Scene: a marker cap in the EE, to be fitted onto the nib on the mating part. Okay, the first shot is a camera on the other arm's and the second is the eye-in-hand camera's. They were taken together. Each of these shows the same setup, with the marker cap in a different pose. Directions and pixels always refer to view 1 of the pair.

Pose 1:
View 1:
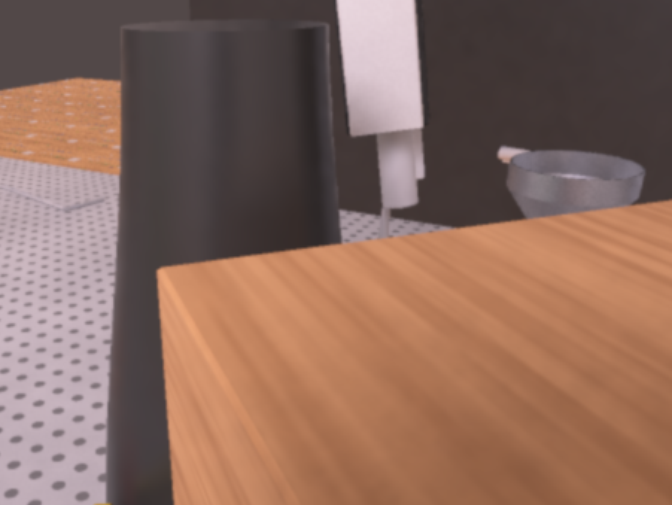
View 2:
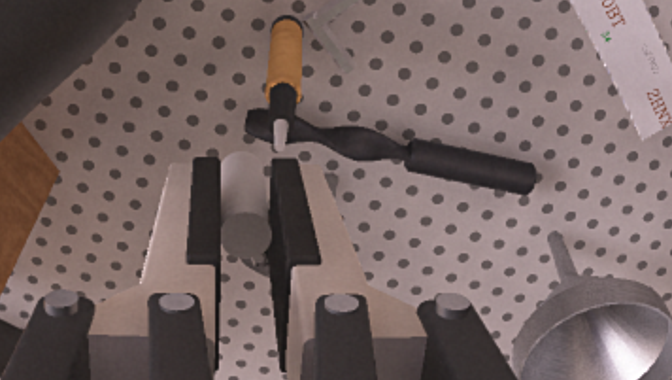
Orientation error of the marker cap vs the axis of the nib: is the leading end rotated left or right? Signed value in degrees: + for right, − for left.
9
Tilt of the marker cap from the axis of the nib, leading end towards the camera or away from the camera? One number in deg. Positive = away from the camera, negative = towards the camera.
-6
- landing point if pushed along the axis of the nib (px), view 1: (399, 217)
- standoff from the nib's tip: 3.8 mm

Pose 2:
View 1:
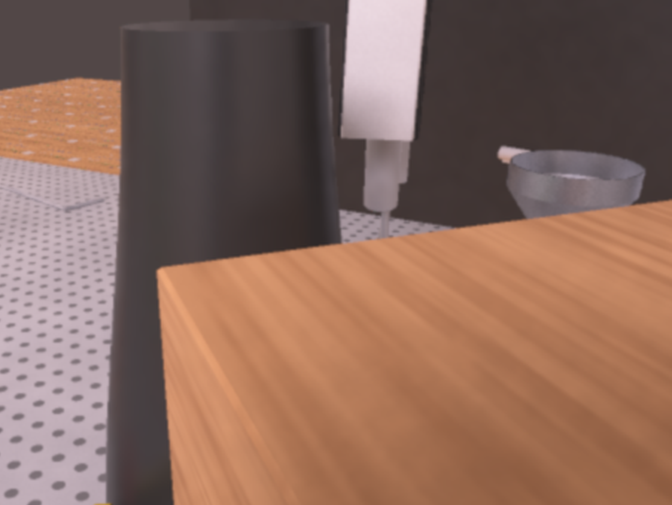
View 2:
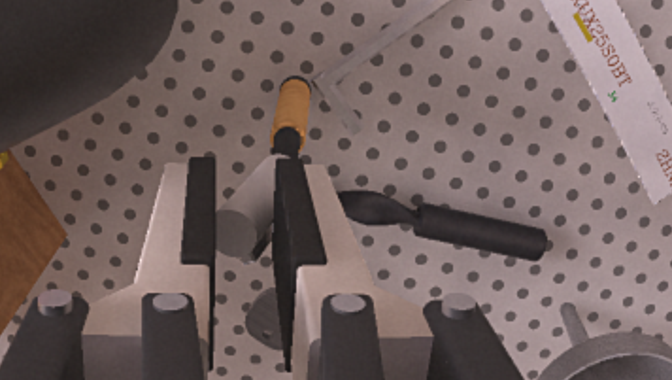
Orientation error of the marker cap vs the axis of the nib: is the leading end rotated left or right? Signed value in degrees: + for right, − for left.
1
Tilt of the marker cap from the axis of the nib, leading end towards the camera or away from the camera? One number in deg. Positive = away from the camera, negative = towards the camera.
13
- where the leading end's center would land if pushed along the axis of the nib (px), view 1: (380, 207)
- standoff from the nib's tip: 1.1 mm
